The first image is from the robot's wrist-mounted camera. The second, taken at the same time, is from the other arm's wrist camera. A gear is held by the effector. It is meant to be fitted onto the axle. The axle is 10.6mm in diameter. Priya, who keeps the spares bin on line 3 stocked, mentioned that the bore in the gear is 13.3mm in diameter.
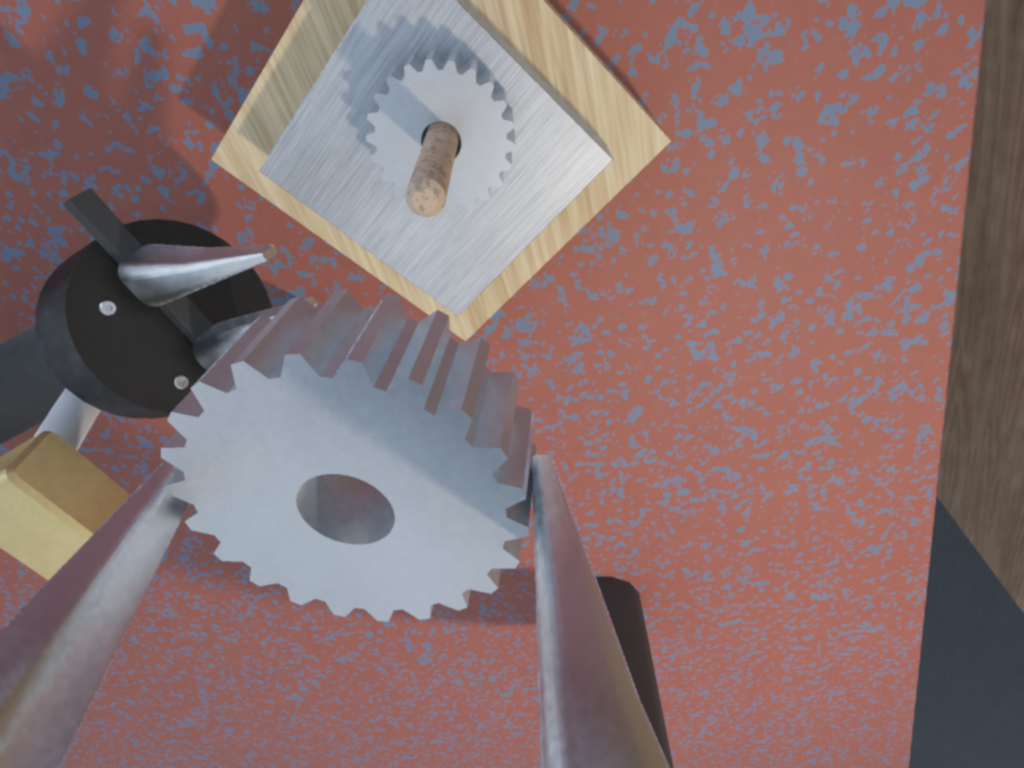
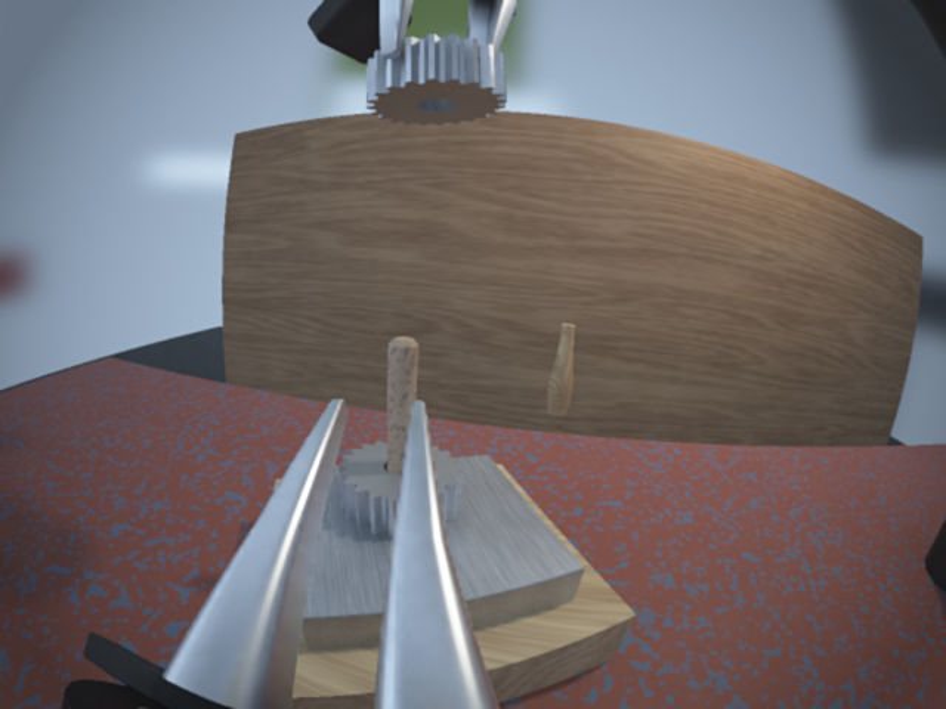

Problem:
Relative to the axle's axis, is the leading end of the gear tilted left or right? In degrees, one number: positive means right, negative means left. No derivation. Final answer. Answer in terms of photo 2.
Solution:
+6.5
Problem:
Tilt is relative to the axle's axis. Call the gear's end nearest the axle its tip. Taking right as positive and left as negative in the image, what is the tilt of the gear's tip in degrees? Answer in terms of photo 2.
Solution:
6.5°
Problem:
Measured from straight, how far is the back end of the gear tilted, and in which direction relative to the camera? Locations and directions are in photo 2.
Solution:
2.8°, toward the camera
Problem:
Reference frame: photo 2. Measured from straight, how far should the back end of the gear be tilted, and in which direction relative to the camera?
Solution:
2.8°, away from the camera
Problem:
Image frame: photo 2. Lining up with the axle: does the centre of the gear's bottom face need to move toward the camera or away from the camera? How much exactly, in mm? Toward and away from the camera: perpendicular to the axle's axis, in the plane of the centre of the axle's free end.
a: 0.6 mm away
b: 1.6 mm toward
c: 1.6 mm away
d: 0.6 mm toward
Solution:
c
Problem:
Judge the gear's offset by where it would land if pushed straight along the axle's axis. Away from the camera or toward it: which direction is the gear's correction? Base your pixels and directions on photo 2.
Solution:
Away from the camera.
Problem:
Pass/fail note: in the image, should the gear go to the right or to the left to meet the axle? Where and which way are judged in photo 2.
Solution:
To the left
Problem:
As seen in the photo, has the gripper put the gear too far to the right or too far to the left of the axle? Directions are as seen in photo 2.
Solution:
It has put it too far to the right.
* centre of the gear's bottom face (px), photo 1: (380, 432)
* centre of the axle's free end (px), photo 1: (424, 200)
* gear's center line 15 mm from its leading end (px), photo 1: (348, 503)
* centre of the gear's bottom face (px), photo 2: (436, 105)
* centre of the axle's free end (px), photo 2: (403, 338)
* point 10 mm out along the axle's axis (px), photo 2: (405, 310)
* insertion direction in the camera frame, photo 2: [-0.08, 0.97, 0.22]
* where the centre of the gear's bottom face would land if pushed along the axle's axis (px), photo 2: (417, 340)
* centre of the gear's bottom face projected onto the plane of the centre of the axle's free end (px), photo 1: (432, 218)
